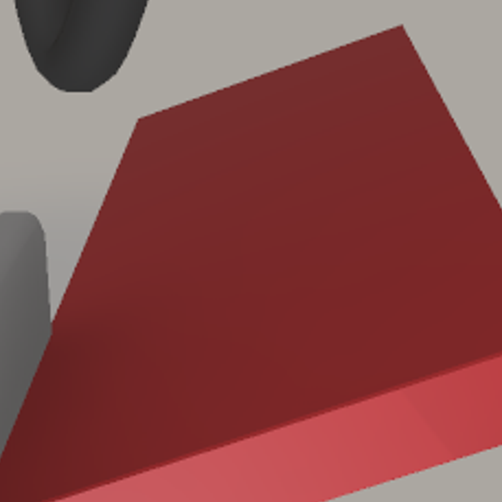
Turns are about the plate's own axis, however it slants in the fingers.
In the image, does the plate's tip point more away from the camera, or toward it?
Away
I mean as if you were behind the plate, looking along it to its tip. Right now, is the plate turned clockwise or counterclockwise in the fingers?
Counterclockwise
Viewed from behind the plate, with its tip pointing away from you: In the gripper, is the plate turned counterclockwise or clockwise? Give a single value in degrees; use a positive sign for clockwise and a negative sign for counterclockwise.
-20
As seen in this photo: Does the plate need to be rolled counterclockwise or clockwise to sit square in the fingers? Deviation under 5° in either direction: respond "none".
Clockwise
